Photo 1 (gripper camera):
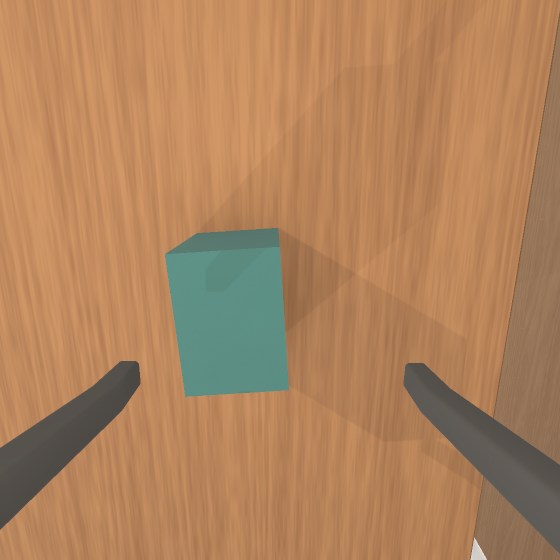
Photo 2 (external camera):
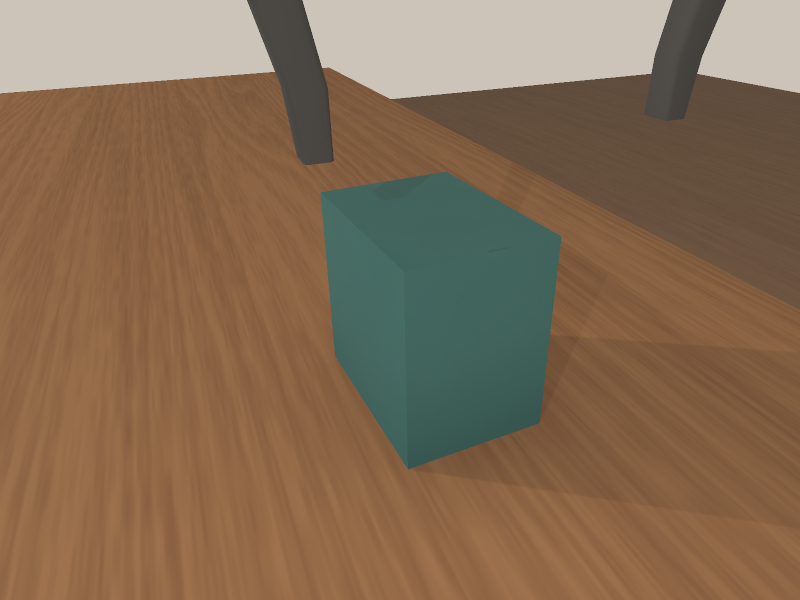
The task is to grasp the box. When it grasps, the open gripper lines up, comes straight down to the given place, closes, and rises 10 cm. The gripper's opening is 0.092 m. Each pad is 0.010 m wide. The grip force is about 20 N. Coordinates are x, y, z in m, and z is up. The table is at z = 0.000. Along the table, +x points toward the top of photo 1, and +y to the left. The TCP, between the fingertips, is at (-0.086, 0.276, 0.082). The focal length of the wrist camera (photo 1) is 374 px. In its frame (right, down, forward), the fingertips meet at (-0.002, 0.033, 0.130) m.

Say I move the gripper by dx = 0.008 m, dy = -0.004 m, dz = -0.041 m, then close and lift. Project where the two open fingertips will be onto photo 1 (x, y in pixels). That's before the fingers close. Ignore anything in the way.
(179, 311) and (384, 313)

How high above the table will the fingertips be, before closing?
0.041 m

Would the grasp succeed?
Yes
